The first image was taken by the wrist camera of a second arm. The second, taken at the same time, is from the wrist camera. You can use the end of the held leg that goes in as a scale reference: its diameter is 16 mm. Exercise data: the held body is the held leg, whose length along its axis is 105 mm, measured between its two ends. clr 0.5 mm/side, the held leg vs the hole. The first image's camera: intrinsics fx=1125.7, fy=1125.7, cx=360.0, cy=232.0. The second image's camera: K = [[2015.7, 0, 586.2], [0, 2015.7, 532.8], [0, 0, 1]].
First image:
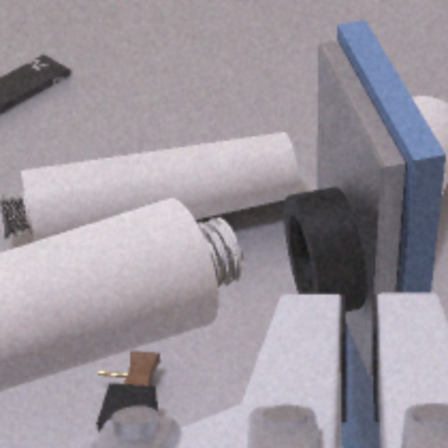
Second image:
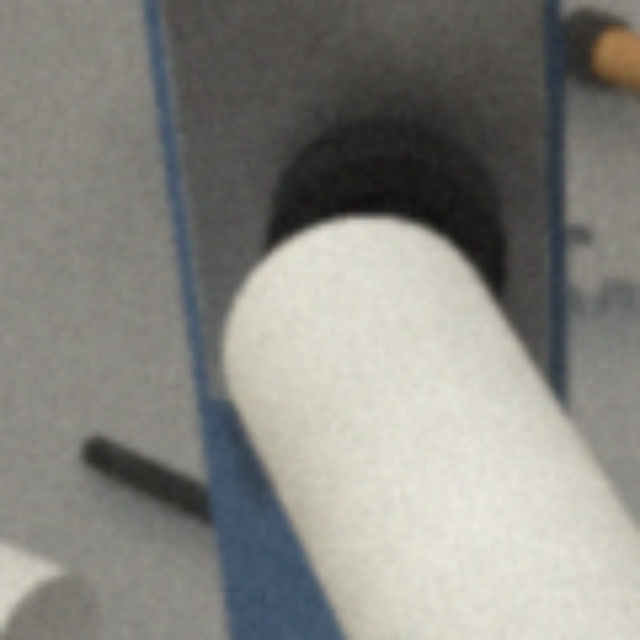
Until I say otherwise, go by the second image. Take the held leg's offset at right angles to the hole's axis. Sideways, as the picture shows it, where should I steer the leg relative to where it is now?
Further right

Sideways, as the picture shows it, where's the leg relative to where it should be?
Too far left

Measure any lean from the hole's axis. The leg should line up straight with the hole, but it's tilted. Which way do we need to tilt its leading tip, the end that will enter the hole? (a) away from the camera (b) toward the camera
b

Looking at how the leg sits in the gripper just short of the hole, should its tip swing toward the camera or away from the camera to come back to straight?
Its tip should swing 7° toward the camera.

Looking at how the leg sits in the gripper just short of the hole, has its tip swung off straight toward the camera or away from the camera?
Its tip has swung 7° away from the camera.

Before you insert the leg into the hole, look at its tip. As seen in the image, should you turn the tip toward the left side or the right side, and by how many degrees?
The right side, 14 degrees

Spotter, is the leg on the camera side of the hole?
Yes
